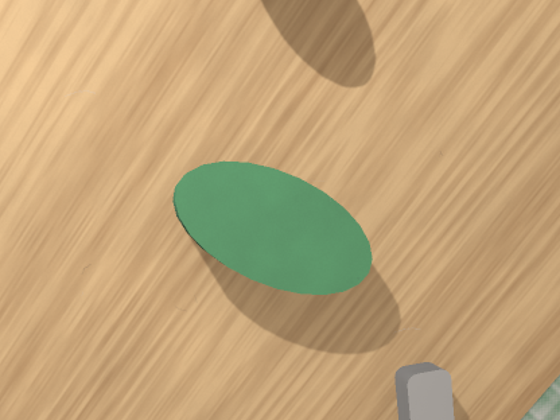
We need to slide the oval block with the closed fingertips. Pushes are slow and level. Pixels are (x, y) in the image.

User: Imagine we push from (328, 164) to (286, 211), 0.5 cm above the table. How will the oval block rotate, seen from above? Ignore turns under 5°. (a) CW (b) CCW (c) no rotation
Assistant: c
